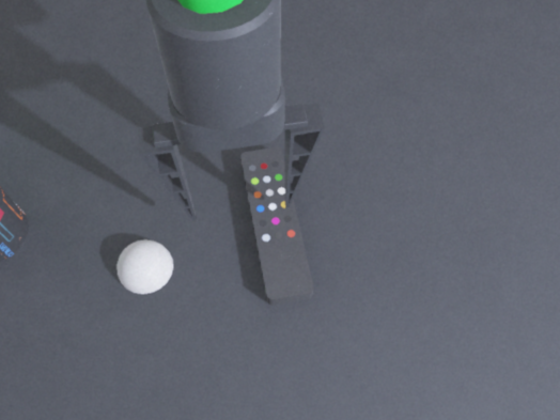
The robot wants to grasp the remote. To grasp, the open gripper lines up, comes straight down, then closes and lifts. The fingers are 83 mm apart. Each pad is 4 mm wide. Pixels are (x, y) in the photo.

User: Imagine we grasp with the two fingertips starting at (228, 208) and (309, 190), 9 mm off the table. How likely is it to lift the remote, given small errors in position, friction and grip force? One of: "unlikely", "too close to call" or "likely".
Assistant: likely
